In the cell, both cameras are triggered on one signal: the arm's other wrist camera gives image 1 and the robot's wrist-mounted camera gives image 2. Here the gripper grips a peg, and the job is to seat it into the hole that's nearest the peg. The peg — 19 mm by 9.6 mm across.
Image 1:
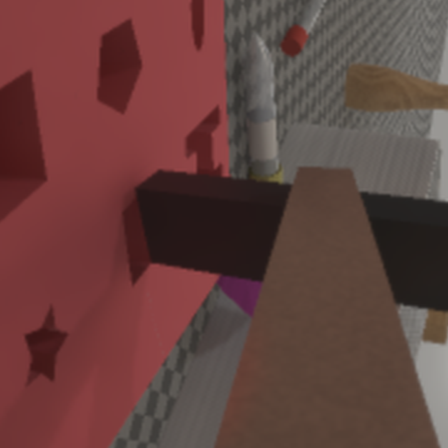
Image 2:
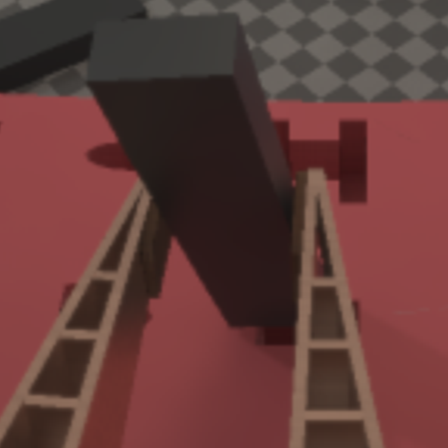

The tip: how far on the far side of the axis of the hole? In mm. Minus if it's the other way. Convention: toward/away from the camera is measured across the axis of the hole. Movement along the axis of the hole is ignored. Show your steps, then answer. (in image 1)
Image 1: tip at (154, 216), hole at (137, 238)
Image 2: tip at (278, 304), hole at (308, 322)
Let g be the gap along the axis, d the offset away from image 1's camera, and s the offset downward in image 1
s ≈ -5.7 mm
In image 1 it looks 3.0 mm out along the axis: 0.91 g + 0.42 d + 0.01 s = 3.0
In image 2 it looks -5.5 mm across the axis (right is positive): 0.63 d + 0.78 s = -5.5
Solving: g = 4.1 mm, d = -1.7 mm
Answer: -1.7
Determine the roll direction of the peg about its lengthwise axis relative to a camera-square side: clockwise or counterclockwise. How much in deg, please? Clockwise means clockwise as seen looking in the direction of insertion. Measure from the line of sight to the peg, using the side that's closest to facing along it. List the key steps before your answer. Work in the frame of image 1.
Across its tip, its midline runs from (146, 178) to (162, 252)
Square to the camera, that would run from (160, 174) to (149, 258)
So it's rolled about 33° counterclockwise
Answer: 33° counterclockwise
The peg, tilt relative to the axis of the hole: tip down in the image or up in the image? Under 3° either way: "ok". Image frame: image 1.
ok
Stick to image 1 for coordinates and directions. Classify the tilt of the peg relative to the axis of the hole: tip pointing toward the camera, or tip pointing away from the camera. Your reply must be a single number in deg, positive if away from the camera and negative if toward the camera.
11
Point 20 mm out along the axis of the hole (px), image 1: (218, 252)
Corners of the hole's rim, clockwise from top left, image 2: (258, 298), (359, 299), (359, 346), (255, 344)
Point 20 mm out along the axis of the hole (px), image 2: (304, 269)
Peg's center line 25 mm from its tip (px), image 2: (253, 251)
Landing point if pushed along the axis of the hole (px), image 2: (279, 314)
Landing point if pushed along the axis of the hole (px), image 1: (138, 213)
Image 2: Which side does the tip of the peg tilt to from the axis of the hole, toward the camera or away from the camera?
Away
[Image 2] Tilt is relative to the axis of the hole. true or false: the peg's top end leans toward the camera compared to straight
true
